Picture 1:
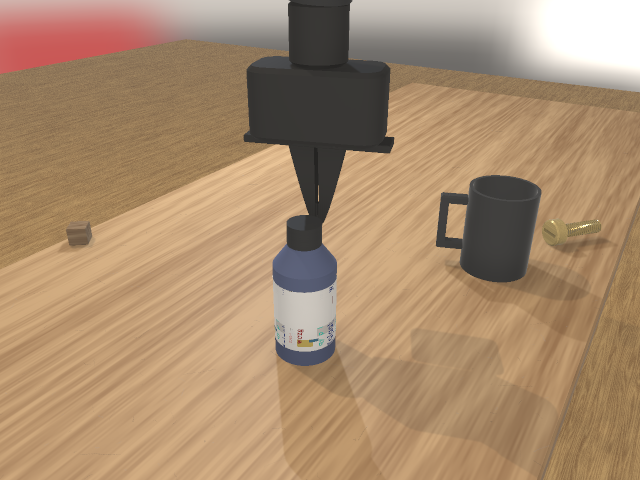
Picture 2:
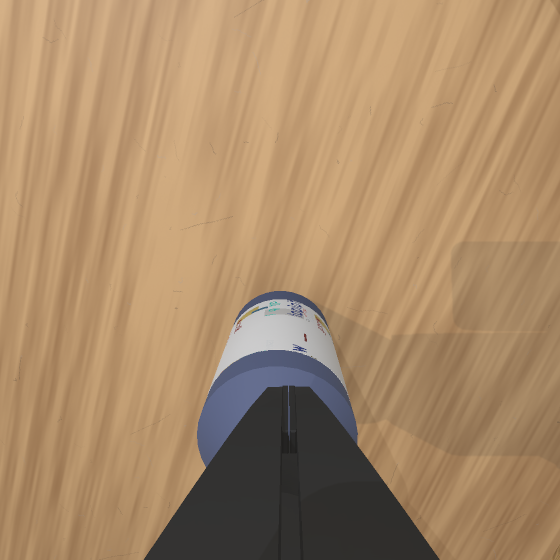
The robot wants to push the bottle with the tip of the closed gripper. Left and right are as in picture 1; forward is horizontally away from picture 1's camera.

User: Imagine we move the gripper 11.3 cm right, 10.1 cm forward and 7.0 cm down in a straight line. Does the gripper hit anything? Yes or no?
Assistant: No
